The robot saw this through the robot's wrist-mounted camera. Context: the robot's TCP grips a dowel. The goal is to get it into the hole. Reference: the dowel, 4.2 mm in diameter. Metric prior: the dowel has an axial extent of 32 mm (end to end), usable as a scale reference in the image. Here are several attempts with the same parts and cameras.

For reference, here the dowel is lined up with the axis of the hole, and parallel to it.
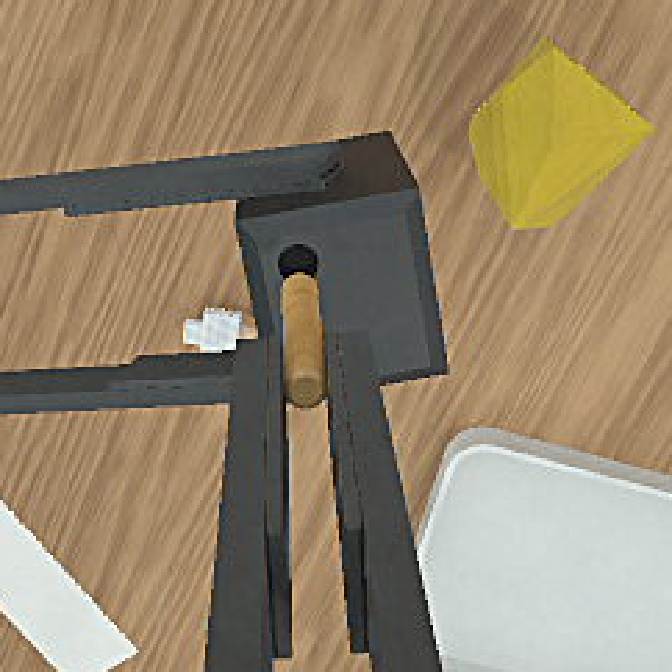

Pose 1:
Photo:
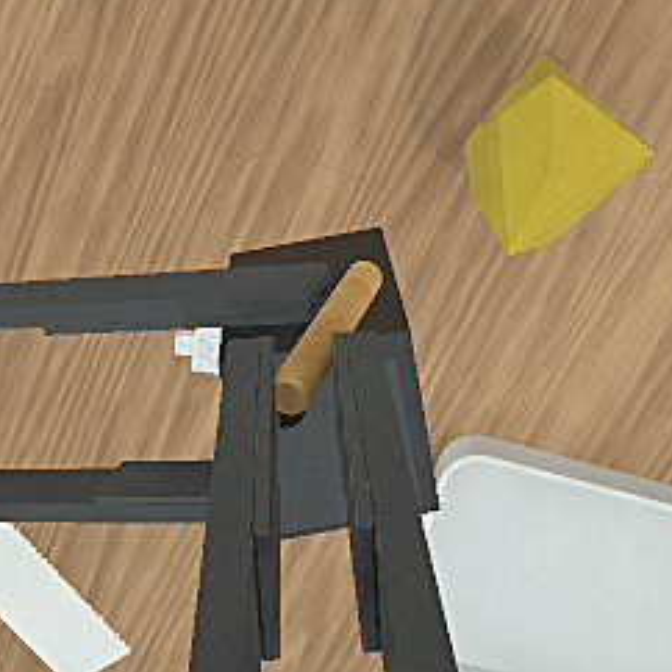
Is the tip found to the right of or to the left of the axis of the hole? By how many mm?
Right, 11.5 mm
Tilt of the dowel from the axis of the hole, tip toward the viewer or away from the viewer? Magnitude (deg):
Toward, 0.2 degrees
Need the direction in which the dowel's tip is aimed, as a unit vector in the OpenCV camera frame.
[0.23, -0.36, 0.90]

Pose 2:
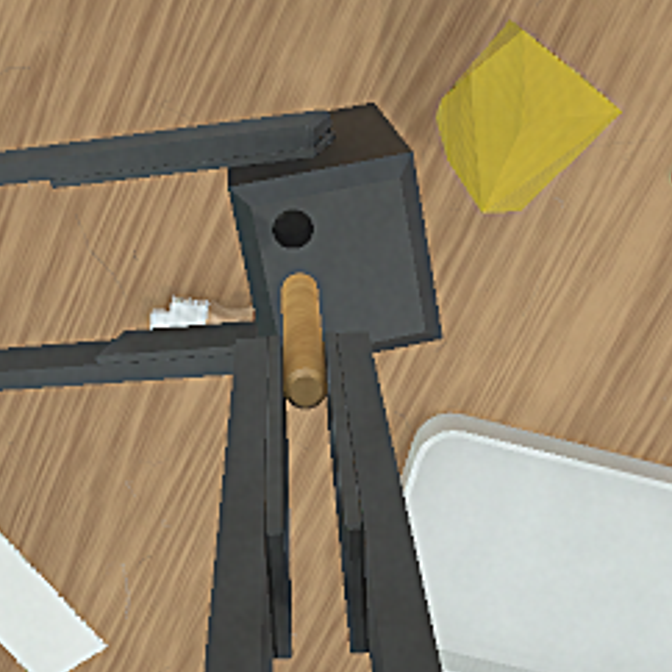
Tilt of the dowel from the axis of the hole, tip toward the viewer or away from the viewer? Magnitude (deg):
Away, 0.4 degrees
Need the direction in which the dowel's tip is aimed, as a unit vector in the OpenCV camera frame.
[-0.07, -0.30, 0.95]

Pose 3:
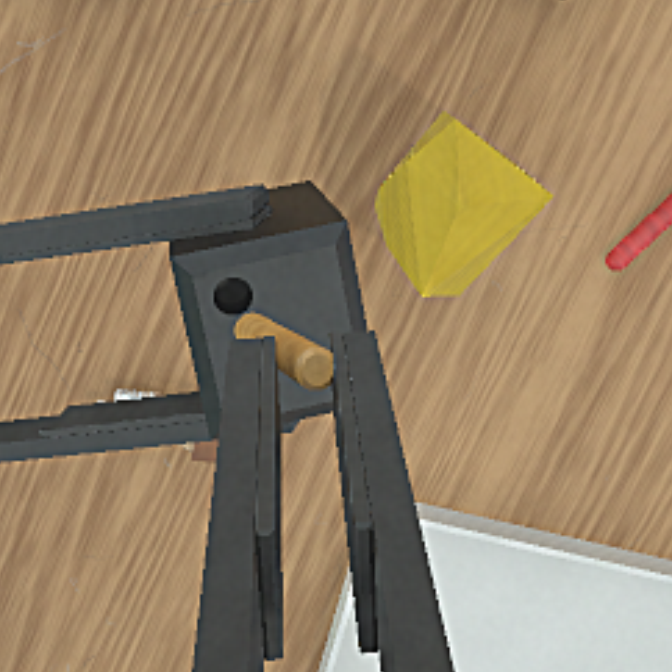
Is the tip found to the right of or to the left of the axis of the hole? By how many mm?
Right, 1.3 mm
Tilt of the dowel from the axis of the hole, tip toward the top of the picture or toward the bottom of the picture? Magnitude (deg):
Down, 7.1 degrees
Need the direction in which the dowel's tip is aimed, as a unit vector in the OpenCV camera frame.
[-0.29, -0.09, 0.95]

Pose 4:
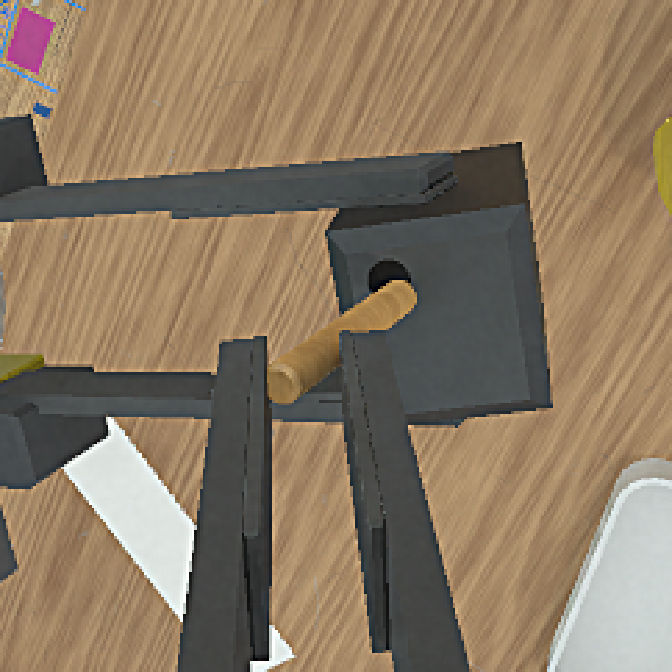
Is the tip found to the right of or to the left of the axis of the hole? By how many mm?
Right, 1.9 mm
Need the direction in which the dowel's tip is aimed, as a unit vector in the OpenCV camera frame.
[0.38, -0.26, 0.89]

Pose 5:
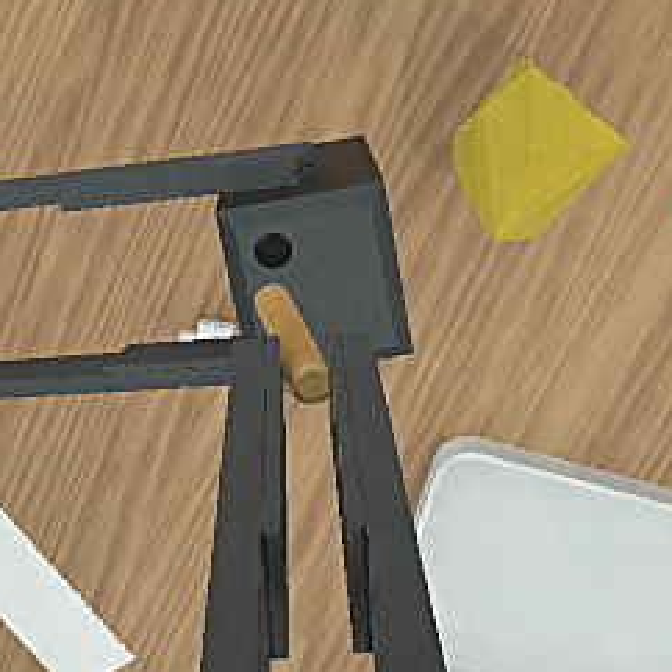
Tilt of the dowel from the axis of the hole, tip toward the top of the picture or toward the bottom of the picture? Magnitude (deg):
Down, 1.8 degrees
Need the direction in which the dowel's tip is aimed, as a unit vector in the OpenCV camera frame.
[-0.20, -0.24, 0.95]
